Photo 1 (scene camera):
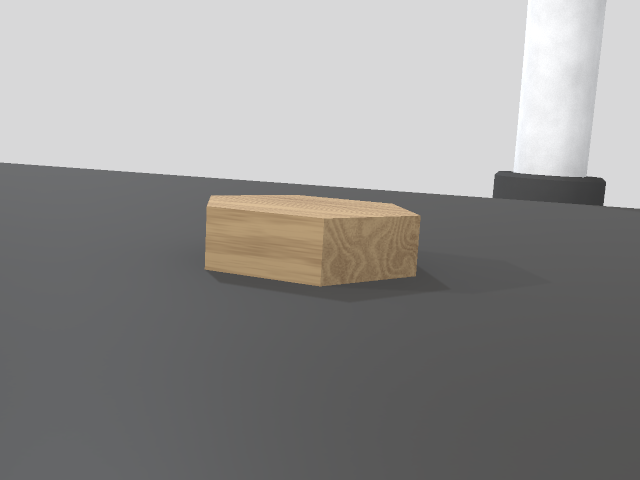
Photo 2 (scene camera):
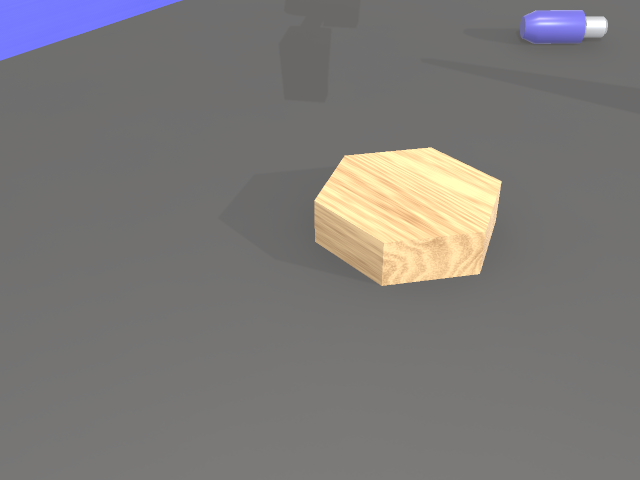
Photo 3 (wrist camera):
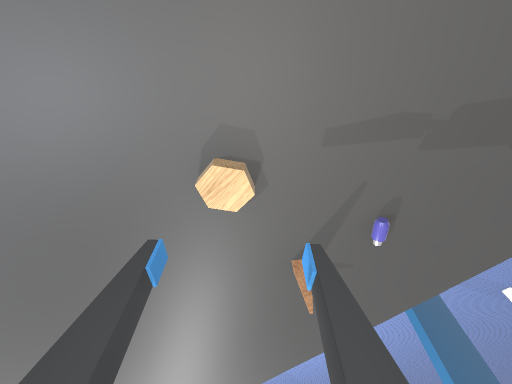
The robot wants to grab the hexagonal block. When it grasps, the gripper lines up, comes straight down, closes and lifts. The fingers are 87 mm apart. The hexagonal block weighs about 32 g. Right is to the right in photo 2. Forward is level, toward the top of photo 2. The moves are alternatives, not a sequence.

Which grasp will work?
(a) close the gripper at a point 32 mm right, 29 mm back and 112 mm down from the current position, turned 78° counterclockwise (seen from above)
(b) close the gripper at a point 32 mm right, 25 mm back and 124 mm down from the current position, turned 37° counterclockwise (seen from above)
(b)

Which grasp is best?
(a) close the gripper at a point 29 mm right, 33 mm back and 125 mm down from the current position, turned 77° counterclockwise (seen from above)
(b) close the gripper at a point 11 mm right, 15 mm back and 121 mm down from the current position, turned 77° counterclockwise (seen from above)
(a)

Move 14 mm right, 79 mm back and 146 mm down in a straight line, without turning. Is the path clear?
No

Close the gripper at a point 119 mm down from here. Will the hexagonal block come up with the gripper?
No

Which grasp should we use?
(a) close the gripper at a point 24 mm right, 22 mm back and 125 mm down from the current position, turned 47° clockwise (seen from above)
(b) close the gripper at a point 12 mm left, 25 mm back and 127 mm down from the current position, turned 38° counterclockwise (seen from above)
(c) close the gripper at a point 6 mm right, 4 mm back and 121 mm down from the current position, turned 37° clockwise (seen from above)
(a)

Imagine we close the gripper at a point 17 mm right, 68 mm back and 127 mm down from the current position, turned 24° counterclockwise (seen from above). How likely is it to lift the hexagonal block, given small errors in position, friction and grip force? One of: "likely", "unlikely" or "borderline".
unlikely

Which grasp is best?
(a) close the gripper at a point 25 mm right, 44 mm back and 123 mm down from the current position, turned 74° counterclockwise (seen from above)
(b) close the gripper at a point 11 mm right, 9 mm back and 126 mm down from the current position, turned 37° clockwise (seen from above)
(a)

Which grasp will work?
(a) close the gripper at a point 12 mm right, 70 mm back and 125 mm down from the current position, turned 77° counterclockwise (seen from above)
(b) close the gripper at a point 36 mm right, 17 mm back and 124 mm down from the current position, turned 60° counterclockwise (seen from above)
(b)
